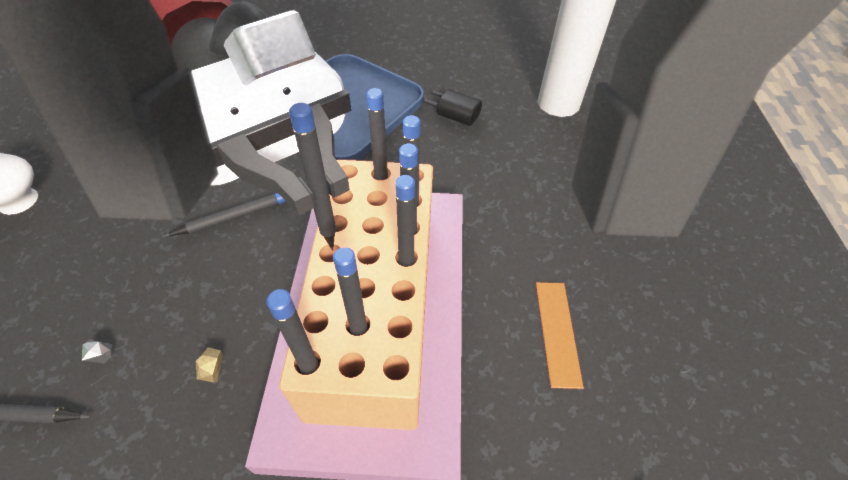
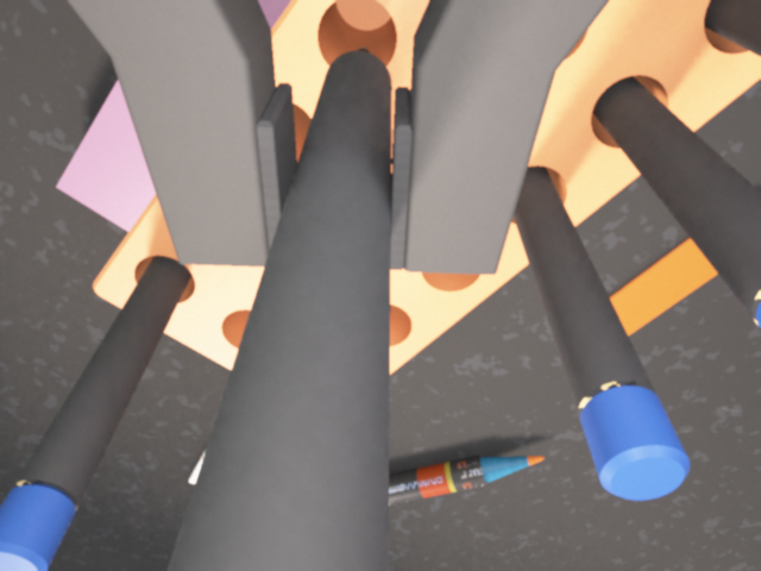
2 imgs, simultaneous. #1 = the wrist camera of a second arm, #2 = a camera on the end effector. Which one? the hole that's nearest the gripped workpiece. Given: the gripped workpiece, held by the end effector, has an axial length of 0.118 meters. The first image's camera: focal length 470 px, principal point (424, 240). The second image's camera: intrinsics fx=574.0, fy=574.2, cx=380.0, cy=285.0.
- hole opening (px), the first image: (330, 253)
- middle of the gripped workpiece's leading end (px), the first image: (332, 250)
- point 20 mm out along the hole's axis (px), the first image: (326, 235)
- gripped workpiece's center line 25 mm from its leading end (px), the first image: (327, 227)
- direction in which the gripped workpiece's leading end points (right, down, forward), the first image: [-0.02, 0.60, 0.80]
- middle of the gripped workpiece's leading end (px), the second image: (363, 50)
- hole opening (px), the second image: (357, 38)
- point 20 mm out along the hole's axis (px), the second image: (350, 68)
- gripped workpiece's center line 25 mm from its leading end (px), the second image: (357, 91)
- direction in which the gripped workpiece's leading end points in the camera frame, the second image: [0.02, -0.59, 0.80]
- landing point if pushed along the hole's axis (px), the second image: (364, 45)
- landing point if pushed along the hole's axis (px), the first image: (333, 253)
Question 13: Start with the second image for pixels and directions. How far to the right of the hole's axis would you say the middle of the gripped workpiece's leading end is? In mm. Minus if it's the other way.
1.5
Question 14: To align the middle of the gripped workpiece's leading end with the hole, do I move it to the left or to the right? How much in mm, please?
left, 1.5 mm
